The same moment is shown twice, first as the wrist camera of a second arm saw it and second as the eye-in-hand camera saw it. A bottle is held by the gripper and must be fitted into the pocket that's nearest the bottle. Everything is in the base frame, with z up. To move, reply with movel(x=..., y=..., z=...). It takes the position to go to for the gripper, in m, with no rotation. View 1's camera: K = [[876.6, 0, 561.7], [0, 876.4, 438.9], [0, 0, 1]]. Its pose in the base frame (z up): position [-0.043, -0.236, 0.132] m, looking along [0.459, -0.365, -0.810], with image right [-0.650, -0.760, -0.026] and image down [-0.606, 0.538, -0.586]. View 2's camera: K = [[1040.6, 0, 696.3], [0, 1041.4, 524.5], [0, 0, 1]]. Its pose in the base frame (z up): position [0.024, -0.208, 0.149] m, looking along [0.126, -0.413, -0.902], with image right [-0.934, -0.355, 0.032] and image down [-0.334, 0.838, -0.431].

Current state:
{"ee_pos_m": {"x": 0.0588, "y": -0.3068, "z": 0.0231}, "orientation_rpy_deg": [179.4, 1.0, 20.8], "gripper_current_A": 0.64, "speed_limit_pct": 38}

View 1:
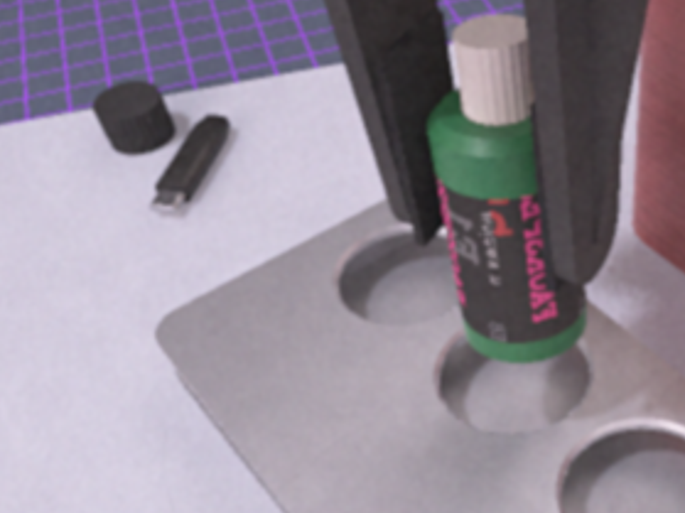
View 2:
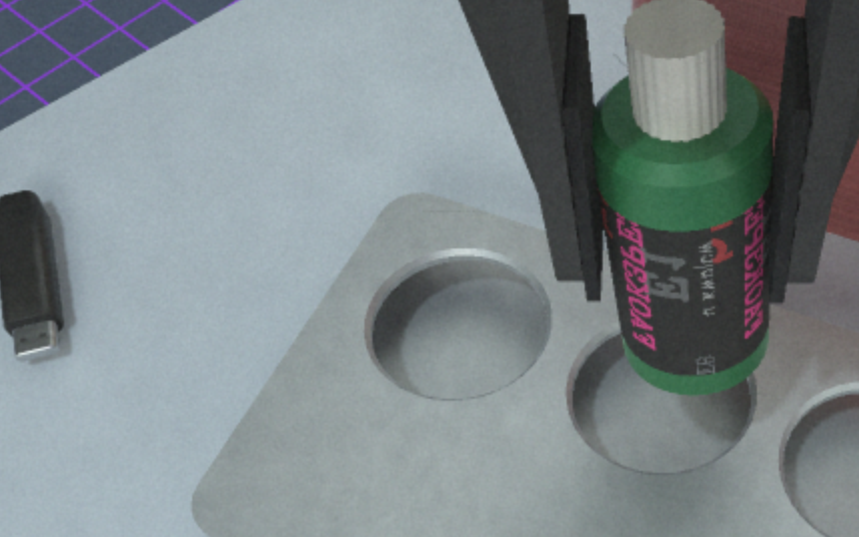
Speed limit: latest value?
38%
